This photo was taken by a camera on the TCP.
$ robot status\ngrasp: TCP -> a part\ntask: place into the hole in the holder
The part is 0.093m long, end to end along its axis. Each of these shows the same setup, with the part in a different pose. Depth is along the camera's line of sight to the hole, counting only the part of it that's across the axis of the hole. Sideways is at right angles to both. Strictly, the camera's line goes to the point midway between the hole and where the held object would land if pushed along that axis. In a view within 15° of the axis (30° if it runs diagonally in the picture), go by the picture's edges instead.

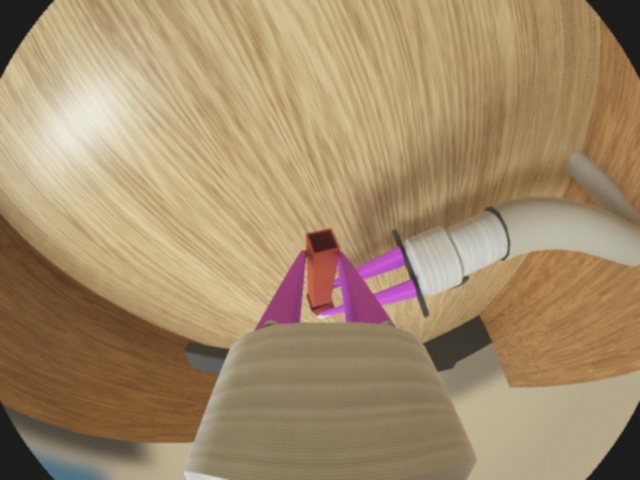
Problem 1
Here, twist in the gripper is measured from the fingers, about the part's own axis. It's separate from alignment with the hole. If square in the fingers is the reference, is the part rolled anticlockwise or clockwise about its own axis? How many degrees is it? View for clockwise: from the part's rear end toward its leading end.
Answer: anticlockwise, 17°
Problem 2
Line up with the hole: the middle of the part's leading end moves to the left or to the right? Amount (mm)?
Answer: left, 6 mm
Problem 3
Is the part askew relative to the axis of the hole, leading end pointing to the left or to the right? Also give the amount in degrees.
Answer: left, 17°
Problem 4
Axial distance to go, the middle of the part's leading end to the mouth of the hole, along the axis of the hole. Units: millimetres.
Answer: Can't tell exactly from this far: probably 0 to 20 mm. A closer look would help.

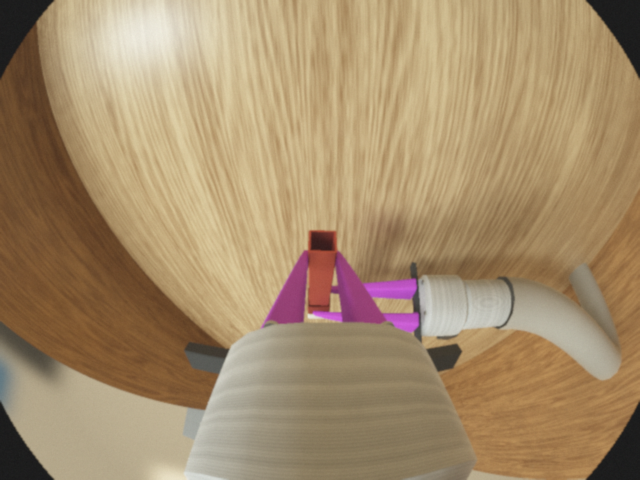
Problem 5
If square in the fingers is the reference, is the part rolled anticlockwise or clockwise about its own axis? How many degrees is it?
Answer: 0°
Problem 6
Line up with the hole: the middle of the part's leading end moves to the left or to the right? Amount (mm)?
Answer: 0 mm
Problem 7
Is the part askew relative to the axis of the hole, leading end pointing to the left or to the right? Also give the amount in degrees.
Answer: 0°
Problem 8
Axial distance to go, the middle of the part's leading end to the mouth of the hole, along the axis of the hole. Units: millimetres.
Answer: Can't tell exactly from this far: probably 0 to 6 mm. A closer look would help.

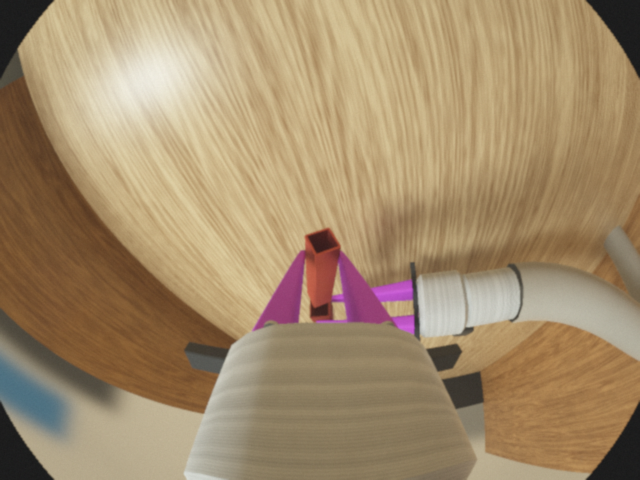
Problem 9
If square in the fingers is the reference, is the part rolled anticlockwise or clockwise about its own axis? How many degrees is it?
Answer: anticlockwise, 25°
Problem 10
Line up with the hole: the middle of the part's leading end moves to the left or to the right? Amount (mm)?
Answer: left, 6 mm
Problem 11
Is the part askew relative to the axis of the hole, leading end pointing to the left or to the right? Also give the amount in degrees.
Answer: left, 12°
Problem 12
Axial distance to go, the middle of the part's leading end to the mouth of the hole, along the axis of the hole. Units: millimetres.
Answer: Can't tell exactly from this far: probably 2 to 28 mm. A closer look would help.

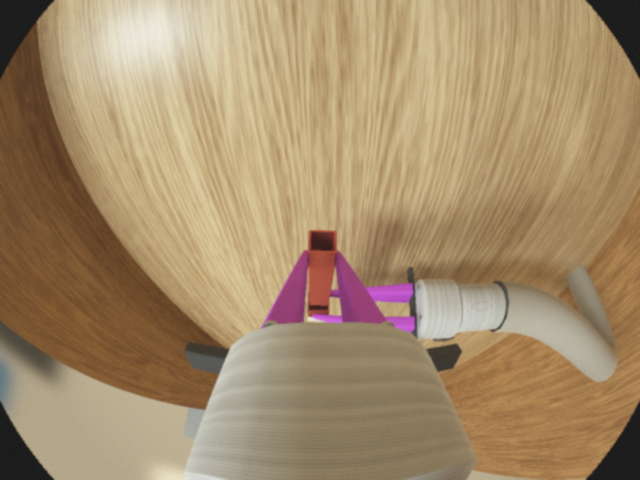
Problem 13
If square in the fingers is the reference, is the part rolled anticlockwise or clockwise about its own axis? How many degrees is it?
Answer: 0°
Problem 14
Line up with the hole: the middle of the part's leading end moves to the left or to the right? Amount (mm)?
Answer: 0 mm
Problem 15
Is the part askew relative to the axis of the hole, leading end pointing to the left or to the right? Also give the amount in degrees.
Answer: 0°
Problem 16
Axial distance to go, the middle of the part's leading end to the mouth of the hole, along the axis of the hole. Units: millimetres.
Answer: Can't tell exactly from this far: probably 0 to 16 mm. A closer look would help.

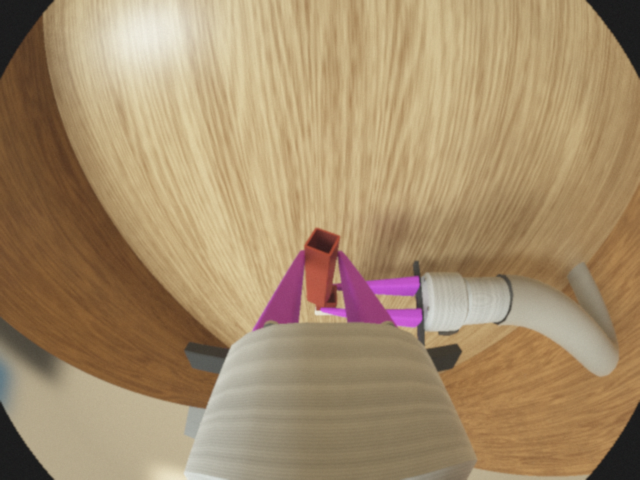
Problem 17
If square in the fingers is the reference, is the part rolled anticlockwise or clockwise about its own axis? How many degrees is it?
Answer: clockwise, 24°
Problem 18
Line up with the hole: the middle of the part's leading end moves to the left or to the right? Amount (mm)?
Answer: right, 8 mm
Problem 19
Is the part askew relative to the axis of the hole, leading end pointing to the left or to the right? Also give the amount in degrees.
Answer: 0°
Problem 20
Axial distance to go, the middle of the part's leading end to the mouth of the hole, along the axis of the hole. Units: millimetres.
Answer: Can't tell exactly from this far: probably 0 to 13 mm. A closer look would help.
